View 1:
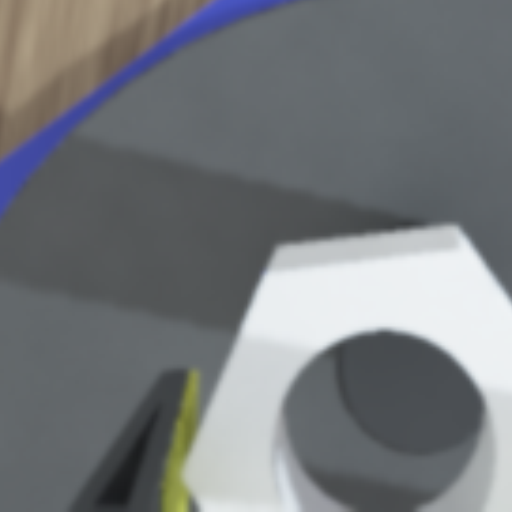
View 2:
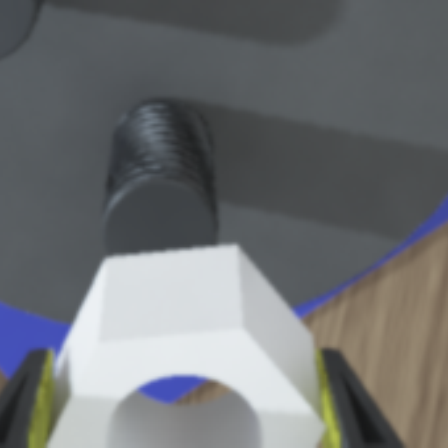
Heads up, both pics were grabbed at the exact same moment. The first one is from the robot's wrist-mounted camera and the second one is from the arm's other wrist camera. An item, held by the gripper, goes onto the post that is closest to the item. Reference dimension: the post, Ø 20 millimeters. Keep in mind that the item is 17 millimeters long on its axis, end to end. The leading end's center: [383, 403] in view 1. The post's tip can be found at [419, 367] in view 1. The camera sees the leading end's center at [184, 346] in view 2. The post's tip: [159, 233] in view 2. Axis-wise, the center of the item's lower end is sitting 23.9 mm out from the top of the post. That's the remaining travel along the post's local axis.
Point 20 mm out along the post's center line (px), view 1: [424, 425]
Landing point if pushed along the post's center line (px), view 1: [384, 336]
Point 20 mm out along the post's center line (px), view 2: [156, 308]
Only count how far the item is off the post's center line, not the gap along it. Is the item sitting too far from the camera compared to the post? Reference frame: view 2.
Yes
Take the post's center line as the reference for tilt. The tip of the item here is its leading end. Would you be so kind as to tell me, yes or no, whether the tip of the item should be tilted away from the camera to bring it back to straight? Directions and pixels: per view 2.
Yes
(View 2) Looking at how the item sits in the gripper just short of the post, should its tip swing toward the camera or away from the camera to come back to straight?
Its tip should swing 4° away from the camera.
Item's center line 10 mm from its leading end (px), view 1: [383, 429]
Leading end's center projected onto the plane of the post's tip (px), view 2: [184, 251]
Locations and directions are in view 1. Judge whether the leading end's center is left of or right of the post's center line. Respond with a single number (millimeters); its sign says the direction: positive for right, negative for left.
-4
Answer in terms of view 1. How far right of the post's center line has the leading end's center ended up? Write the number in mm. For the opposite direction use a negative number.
-4
